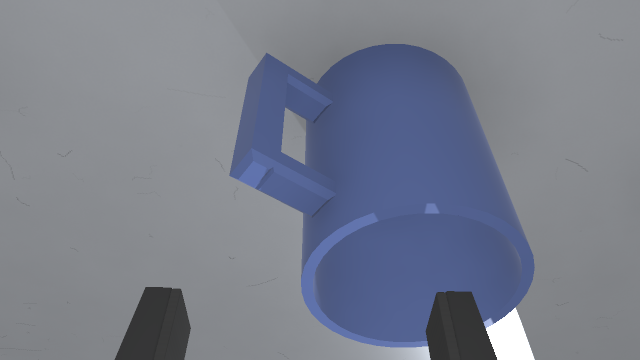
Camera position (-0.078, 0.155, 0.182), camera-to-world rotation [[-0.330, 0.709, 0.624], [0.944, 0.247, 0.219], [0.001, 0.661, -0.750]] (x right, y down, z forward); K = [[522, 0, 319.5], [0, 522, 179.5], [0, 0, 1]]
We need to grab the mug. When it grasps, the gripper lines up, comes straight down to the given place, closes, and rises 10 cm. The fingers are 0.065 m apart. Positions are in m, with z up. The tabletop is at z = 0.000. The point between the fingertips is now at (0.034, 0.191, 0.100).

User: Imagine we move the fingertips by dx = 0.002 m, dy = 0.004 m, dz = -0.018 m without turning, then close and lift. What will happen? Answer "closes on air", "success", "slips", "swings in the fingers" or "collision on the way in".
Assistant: success

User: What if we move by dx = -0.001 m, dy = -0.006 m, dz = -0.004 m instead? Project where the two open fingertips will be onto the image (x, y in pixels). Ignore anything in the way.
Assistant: (167, 289) and (410, 292)

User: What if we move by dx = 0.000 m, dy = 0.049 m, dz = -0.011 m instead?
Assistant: (355, 309) and (569, 311)
